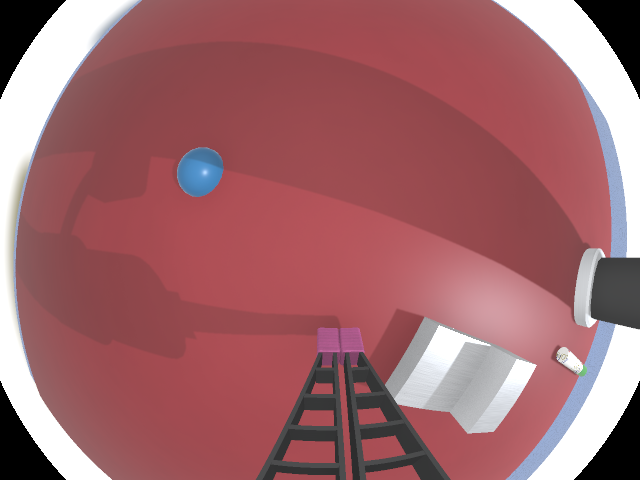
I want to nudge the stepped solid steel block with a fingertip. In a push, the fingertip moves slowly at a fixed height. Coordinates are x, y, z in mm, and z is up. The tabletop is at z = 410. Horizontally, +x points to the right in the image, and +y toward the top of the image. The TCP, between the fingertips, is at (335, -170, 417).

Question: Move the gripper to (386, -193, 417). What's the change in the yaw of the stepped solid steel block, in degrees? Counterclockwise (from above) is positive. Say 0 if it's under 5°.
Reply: 0

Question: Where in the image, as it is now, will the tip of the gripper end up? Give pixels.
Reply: (426, 365)

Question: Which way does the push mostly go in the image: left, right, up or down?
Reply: right

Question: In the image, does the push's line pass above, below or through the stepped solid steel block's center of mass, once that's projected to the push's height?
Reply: Through it
